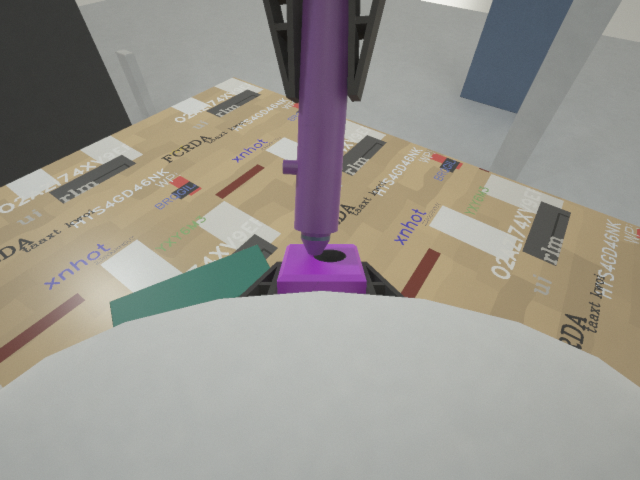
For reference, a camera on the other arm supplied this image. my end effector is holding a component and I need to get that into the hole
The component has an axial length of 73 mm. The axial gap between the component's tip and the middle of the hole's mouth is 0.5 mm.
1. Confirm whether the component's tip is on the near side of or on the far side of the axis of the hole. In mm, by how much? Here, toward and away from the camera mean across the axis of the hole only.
Far side, 1 mm
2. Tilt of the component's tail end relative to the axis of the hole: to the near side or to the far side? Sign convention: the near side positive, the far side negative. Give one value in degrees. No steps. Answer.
-6
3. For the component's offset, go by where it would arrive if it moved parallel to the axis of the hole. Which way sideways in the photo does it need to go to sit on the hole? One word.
right
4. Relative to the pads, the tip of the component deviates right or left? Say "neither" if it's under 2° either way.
Left
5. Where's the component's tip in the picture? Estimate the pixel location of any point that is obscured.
[314, 253]
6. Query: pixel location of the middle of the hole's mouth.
[329, 255]
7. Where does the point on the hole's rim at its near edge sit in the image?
[330, 262]
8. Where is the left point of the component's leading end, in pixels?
[307, 252]
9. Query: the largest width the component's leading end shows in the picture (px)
14 px
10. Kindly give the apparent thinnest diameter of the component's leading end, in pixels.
4 px
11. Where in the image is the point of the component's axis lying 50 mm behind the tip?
[324, 83]
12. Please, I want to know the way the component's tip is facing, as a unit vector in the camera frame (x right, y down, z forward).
[-0.06, 0.97, 0.23]
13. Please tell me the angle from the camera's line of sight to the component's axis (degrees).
74°
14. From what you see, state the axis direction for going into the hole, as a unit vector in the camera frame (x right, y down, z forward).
[0.00, 0.95, 0.33]
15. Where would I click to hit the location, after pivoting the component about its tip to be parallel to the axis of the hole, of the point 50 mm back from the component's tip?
[313, 79]
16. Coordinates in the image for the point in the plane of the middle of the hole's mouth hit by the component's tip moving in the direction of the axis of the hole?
[314, 254]
